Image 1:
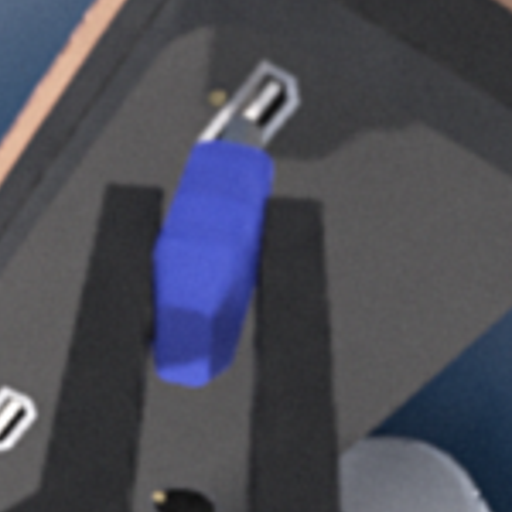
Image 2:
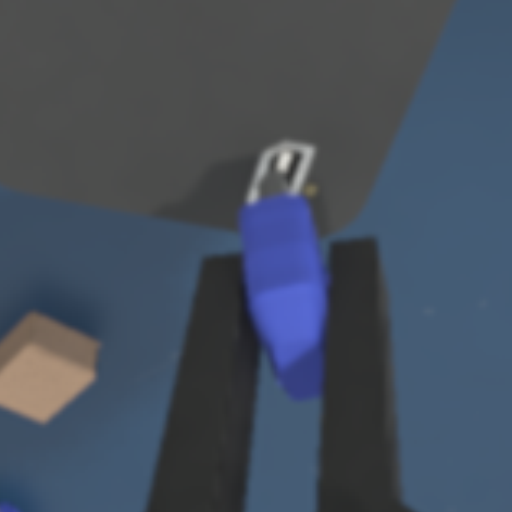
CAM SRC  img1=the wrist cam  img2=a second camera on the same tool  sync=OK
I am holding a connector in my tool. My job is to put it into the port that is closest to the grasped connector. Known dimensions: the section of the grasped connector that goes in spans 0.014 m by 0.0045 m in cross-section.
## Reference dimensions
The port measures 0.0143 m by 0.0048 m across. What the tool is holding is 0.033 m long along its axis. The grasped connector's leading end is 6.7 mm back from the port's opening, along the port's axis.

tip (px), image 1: (243, 158)
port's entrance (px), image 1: (252, 116)
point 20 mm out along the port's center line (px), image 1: (236, 217)
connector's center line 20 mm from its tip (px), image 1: (209, 264)
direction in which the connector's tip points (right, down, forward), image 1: [0.20, -0.68, 0.71]
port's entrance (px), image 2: (277, 182)
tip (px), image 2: (277, 204)
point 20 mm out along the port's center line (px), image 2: (278, 275)
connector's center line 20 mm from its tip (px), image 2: (292, 298)
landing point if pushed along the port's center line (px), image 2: (277, 174)
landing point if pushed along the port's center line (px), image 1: (248, 126)
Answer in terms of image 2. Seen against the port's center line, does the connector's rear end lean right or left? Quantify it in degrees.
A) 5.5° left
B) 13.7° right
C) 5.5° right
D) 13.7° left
C
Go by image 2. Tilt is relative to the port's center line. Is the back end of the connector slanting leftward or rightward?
It slants rightward.
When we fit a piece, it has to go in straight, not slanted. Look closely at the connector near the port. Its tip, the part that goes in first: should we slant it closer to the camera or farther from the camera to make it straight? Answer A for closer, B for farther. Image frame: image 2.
A
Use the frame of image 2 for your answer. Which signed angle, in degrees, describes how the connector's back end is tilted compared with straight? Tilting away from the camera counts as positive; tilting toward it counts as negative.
-2.2°
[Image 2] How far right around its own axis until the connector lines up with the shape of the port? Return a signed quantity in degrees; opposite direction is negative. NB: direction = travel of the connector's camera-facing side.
27.6
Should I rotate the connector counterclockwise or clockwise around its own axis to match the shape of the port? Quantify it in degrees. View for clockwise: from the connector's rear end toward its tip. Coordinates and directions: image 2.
27.6° clockwise
